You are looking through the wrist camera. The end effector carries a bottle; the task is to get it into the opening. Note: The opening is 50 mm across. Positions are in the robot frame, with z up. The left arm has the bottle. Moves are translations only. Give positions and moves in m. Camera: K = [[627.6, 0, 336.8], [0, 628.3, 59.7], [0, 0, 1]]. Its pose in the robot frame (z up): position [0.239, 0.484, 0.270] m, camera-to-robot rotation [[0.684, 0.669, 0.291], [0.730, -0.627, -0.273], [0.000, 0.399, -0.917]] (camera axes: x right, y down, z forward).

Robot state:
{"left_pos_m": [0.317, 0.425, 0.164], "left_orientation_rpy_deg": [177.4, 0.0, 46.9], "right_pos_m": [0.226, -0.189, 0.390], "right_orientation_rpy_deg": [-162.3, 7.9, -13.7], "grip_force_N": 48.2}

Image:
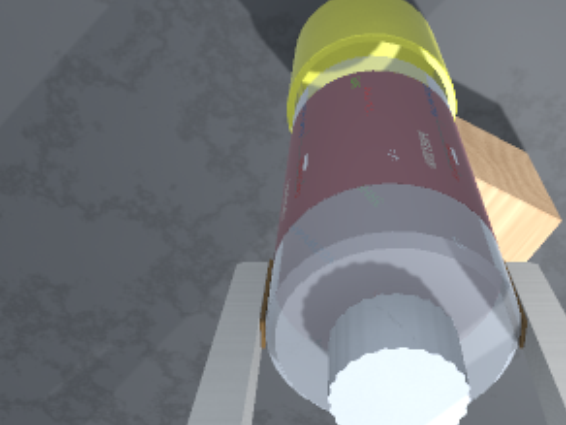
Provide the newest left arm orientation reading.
[177.4, 0.0, 46.9]
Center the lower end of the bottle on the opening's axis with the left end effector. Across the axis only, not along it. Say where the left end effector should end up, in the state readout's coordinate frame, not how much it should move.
[0.317, 0.425, 0.164]
